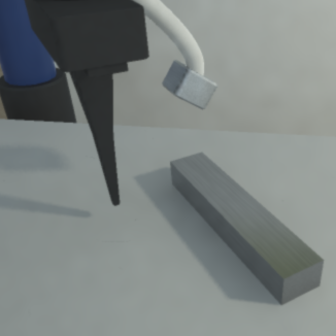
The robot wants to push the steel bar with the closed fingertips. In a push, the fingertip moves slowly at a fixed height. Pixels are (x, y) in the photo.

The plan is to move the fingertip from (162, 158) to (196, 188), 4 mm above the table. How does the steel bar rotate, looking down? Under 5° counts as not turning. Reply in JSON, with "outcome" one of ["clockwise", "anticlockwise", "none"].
{"outcome": "none"}
